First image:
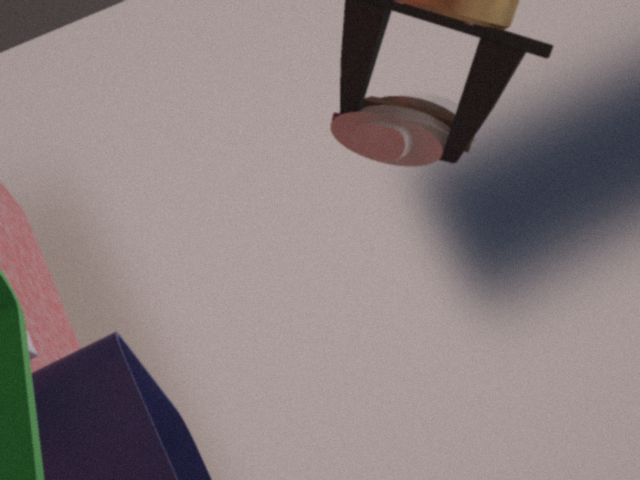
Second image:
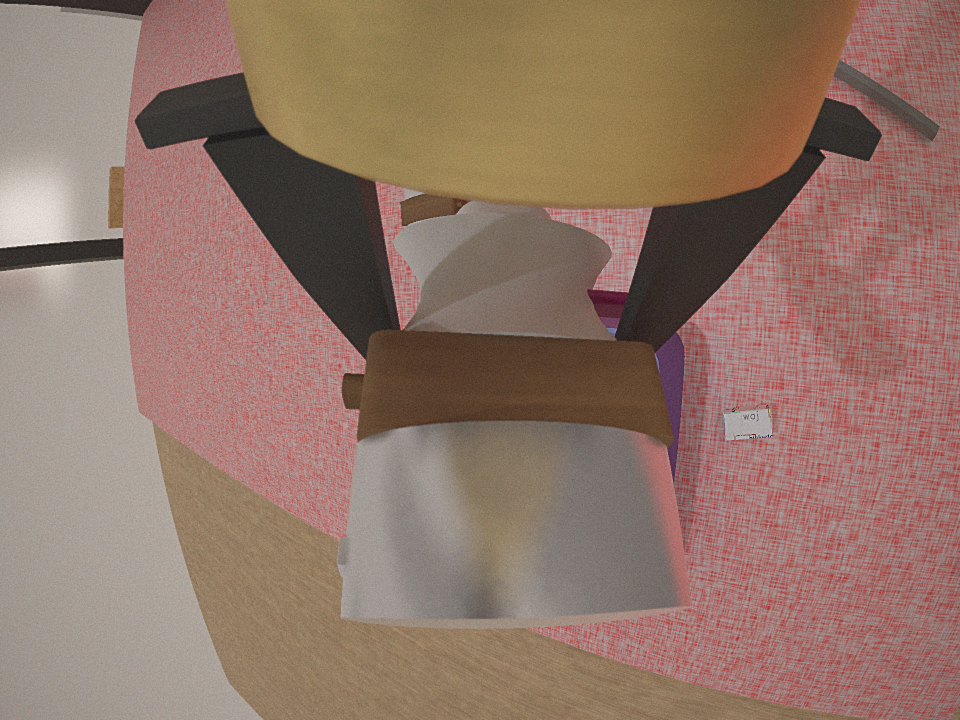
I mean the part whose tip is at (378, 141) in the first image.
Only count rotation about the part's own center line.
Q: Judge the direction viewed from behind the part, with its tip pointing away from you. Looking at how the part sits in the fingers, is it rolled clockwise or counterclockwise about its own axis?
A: clockwise
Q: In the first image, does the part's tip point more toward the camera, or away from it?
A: toward
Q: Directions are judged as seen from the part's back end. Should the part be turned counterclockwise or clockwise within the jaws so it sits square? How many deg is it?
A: 5 degrees counterclockwise
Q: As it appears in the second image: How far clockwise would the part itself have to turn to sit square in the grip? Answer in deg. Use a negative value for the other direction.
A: -5
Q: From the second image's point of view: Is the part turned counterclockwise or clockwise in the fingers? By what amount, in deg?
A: 5 degrees clockwise
